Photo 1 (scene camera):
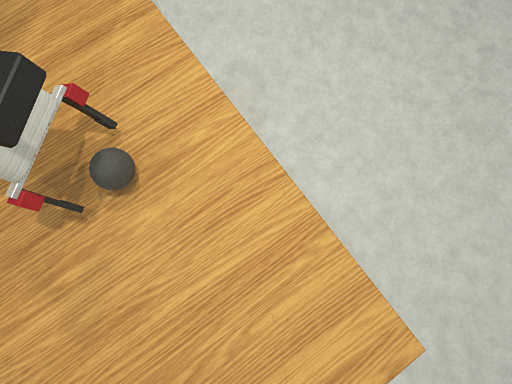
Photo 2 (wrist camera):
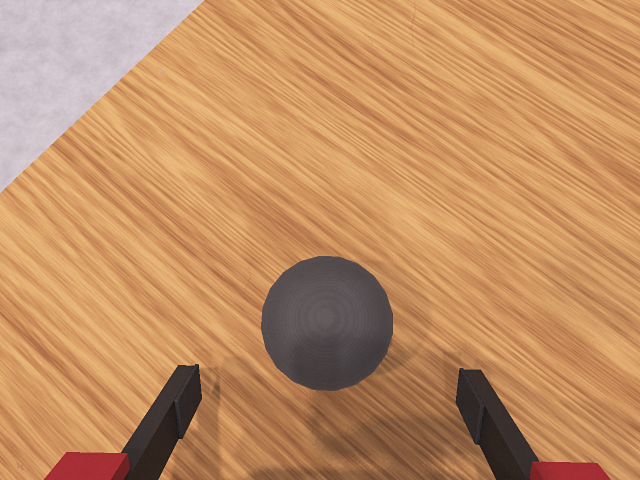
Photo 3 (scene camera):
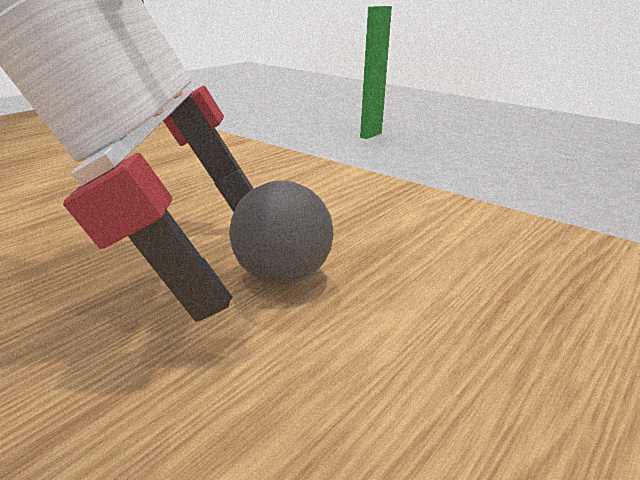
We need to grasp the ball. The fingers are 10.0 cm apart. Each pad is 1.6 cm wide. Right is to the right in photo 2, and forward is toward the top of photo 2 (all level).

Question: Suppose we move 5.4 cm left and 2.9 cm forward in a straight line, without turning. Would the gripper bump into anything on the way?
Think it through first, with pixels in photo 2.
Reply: Path of the gripper's tip: (327, 383) to (195, 307)
Height above the table: 1.6 cm to 1.6 cm
After 3.1 cm, a finger hits the ball at (389, 333).
Answer: Yes.
